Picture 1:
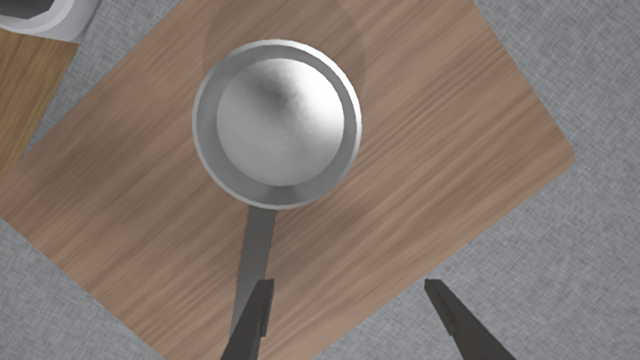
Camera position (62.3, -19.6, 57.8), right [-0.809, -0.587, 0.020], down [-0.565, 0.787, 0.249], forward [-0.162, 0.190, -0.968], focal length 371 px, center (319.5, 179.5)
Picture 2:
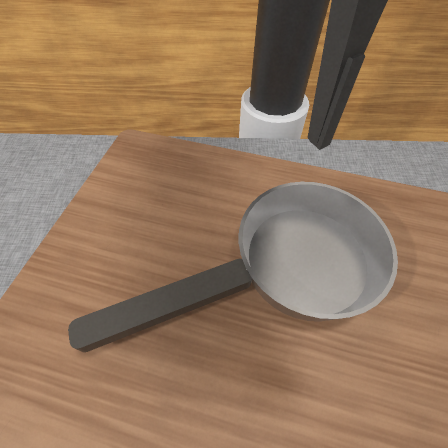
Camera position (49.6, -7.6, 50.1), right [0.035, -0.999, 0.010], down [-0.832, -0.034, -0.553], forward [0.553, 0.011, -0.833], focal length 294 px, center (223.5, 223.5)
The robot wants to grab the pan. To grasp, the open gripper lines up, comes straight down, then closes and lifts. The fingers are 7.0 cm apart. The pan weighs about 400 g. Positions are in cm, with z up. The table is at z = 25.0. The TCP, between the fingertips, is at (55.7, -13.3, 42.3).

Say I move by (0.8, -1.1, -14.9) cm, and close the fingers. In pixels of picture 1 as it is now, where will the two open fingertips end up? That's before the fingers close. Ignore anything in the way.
(291, 177) and (373, 177)

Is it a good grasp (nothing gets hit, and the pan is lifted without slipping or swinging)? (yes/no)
no

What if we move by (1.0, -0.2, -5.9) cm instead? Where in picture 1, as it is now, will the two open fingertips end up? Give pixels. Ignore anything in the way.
(272, 223) and (385, 224)

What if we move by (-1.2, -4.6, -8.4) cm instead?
(340, 176) and (444, 177)

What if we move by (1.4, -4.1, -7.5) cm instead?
(303, 163) and (413, 164)

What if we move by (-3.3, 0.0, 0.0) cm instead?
(330, 319) and (475, 318)

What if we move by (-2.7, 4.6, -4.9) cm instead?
(276, 318) and (387, 318)

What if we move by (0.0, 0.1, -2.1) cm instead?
(277, 264) and (411, 264)

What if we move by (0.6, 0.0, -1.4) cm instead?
(266, 262) and (406, 262)
